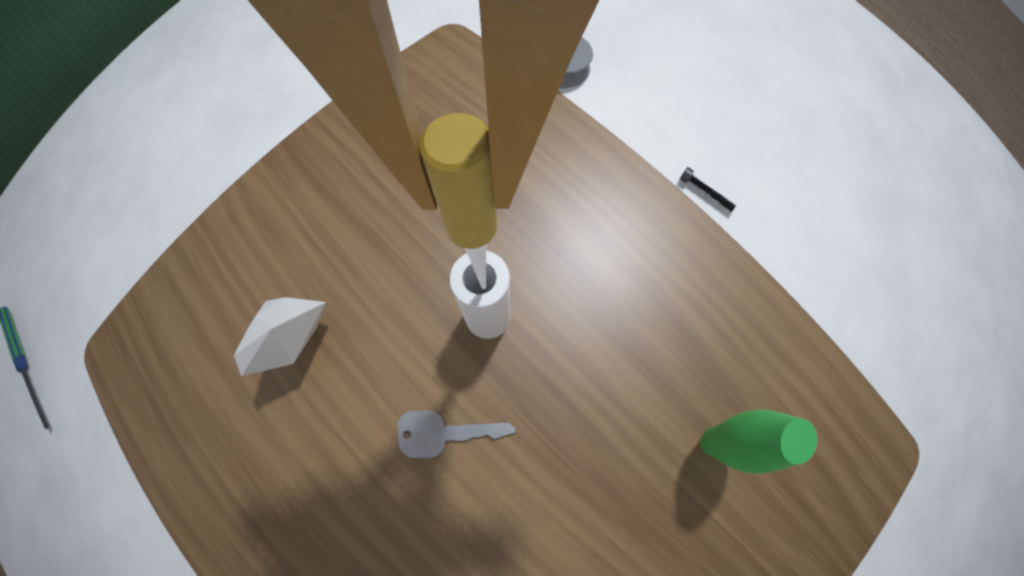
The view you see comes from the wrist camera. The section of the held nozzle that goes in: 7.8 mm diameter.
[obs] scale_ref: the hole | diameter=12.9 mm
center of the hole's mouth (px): [479, 277]
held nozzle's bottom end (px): [483, 287]
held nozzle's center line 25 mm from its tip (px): [479, 263]
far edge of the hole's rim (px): [476, 261]
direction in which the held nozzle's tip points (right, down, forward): [0.00, 0.31, 0.95]
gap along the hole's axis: 0 mm
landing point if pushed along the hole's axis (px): [483, 287]
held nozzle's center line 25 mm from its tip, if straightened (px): [479, 263]
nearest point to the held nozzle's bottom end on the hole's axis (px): [479, 277]

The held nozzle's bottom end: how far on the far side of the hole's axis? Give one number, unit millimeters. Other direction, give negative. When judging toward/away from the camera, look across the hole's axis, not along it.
-4

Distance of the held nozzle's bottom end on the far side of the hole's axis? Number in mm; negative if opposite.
-4

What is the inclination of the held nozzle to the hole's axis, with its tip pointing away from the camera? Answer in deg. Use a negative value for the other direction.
0
